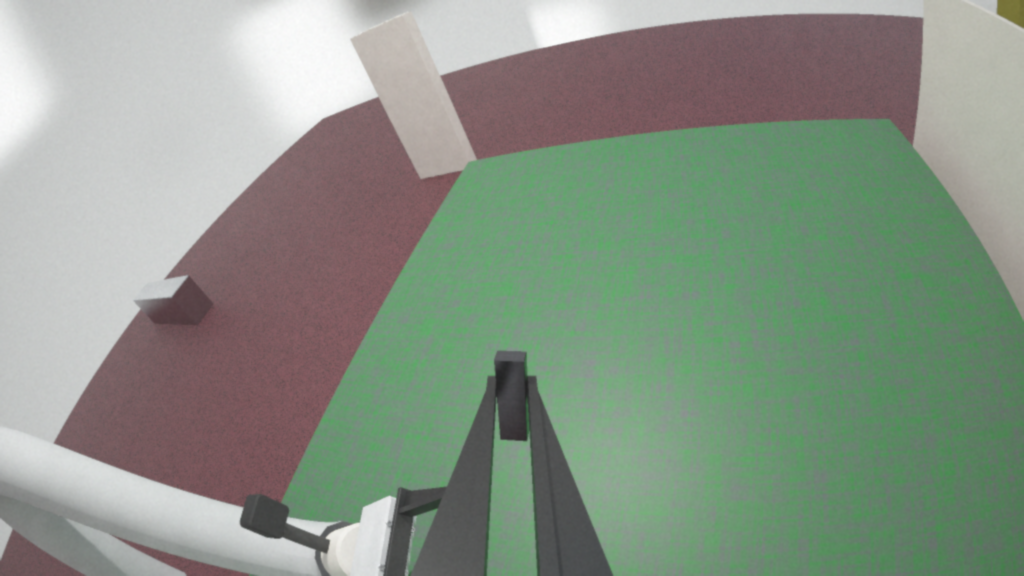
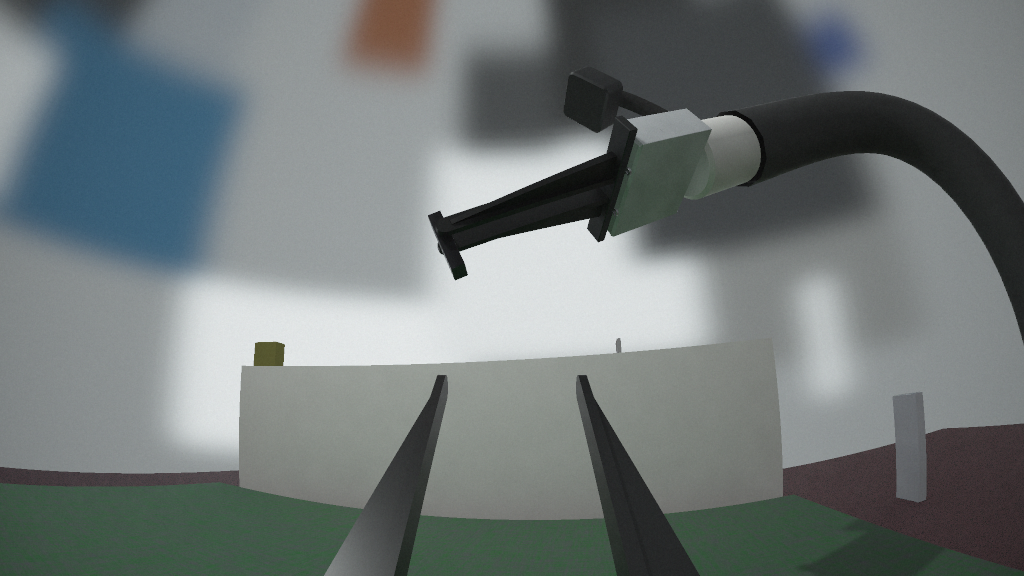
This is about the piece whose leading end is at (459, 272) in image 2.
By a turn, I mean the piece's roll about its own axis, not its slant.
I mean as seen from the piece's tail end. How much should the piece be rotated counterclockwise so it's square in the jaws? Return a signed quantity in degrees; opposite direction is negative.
9
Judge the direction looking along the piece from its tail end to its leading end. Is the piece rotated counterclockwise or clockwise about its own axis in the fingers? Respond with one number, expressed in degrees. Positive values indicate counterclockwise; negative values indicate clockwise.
-9
